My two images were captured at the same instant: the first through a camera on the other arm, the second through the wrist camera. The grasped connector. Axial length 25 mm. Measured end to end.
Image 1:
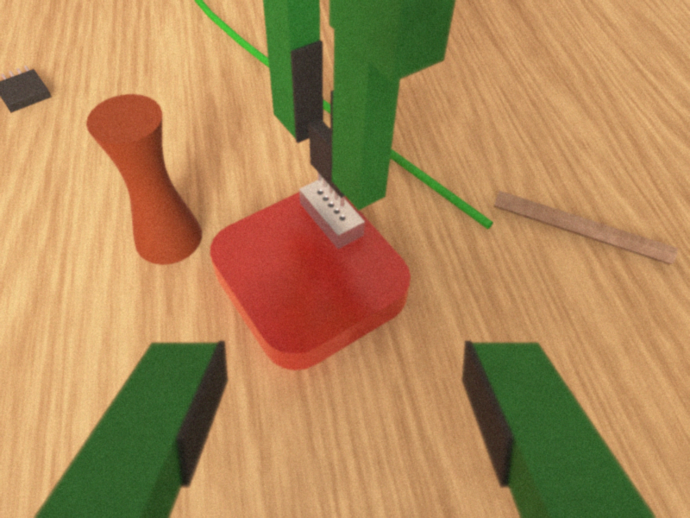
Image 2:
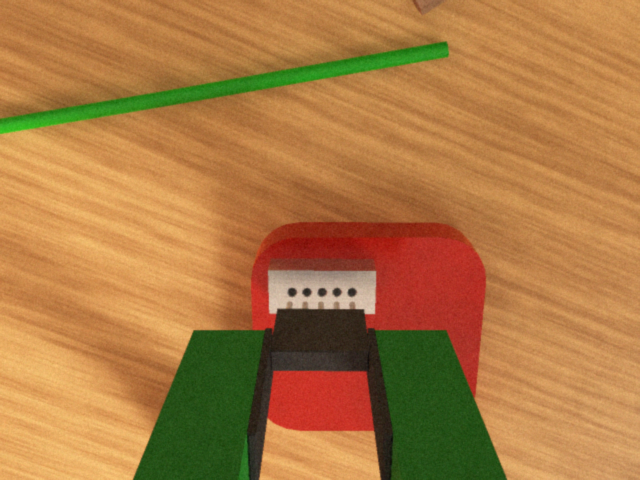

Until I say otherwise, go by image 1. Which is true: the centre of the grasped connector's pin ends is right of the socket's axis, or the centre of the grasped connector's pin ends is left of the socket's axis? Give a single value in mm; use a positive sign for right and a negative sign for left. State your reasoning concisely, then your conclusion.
Tip at (330, 192), socket at (331, 205)
Gap along the axis ≈ 6.4 mm
Pushed straight in, it lands at (330, 204)
Its miss has a component of 0.4 px left
Scale that way ≈ 2.87 px/mm
Offset = 0.4 / 2.87 = 0.1 mm
So: -0.1

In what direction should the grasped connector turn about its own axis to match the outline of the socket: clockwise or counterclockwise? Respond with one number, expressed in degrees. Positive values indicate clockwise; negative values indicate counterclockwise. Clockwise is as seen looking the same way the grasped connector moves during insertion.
0
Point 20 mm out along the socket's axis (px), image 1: (331, 164)
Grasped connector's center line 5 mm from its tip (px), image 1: (330, 182)
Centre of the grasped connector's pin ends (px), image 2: (321, 304)
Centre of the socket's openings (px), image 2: (322, 292)
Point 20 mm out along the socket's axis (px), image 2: (321, 332)
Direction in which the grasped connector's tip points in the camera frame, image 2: [0.01, -0.33, 0.94]
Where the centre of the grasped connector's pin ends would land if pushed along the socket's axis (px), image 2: (321, 292)
